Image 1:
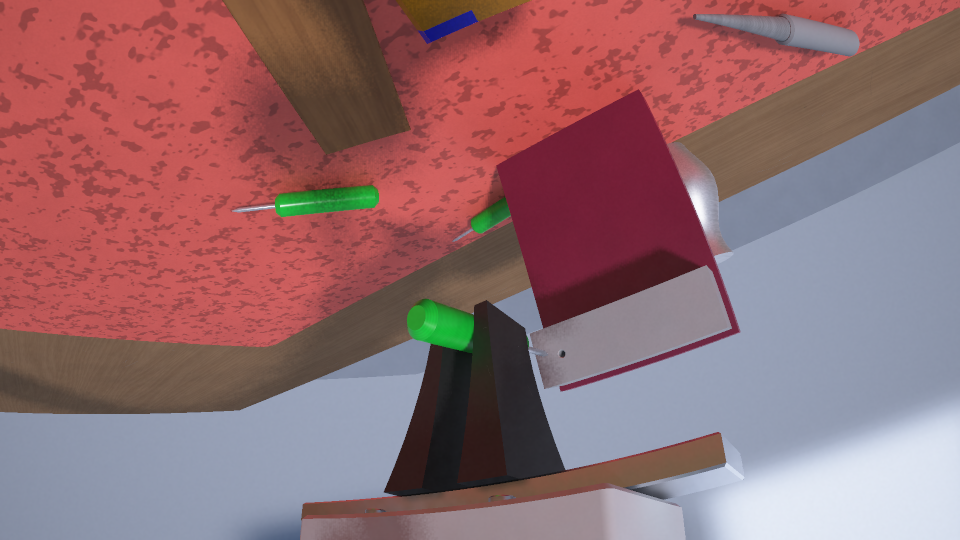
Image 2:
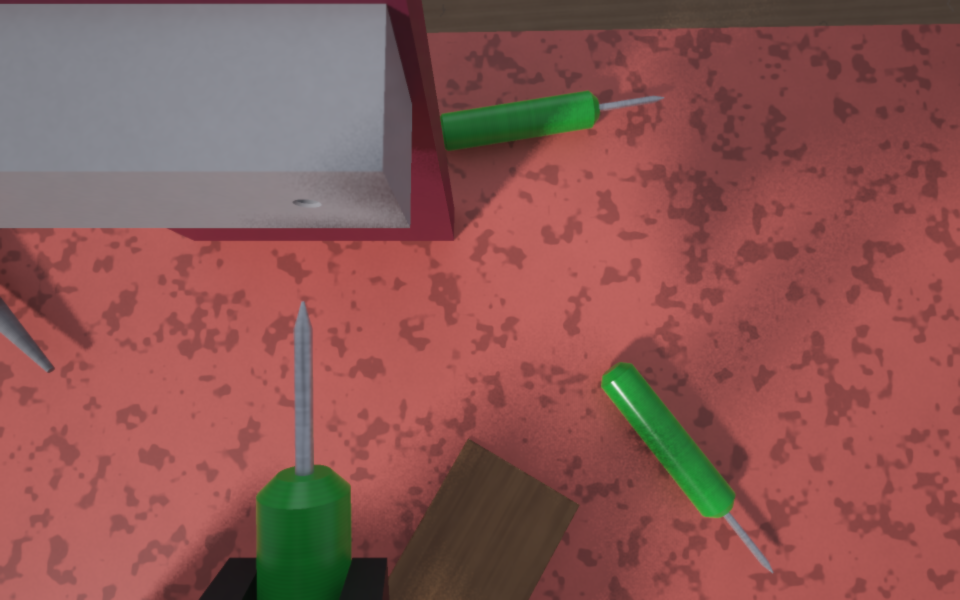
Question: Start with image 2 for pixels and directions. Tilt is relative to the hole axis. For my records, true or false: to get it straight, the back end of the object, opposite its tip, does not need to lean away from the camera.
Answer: True

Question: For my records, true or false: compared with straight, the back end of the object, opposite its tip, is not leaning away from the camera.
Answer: False

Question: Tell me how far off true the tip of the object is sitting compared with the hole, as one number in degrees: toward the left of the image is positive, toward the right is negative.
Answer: 3°

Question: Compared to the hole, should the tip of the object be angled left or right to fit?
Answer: Right.
